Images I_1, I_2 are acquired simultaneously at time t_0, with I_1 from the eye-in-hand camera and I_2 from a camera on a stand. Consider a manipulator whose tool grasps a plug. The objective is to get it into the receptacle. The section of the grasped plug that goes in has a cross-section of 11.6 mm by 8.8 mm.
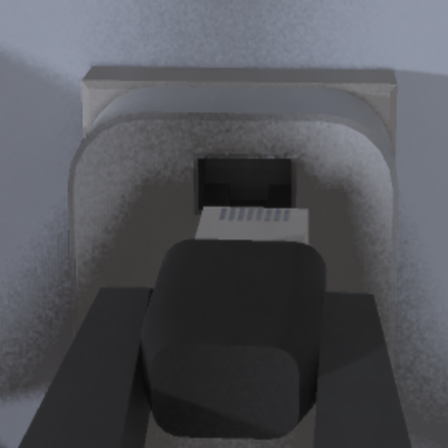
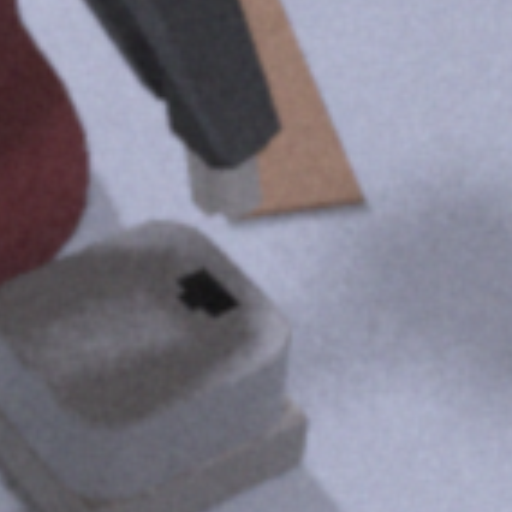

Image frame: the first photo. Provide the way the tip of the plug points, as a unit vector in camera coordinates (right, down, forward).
[0.02, -0.42, 0.91]
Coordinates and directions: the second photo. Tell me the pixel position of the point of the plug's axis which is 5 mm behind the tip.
(224, 176)
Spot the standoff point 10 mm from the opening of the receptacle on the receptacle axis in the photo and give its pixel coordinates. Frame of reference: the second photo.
(211, 253)
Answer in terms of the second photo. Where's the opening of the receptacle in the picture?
(208, 293)
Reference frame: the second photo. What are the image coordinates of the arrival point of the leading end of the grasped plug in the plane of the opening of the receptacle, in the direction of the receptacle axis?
(217, 299)
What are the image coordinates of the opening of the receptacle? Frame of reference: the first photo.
(245, 184)
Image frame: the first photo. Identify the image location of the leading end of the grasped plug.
(256, 234)
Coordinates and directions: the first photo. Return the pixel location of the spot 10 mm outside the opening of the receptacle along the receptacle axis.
(241, 204)
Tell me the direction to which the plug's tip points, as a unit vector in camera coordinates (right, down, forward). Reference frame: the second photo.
[0.22, 0.67, 0.71]
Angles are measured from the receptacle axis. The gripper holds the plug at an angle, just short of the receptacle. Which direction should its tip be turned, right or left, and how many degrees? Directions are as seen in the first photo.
Left, 3 degrees
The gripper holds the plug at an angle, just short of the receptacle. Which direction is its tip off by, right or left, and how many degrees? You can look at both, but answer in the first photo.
Right, 3 degrees
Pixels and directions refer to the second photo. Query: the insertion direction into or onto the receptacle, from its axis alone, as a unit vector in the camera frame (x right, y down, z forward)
[0.07, 0.70, 0.71]
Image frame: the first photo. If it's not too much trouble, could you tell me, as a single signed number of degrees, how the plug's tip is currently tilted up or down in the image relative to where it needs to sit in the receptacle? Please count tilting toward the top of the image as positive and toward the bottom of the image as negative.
+8°
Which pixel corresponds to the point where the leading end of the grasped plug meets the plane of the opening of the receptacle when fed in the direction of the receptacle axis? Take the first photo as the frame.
(263, 181)
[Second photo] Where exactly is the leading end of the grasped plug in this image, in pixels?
(226, 196)
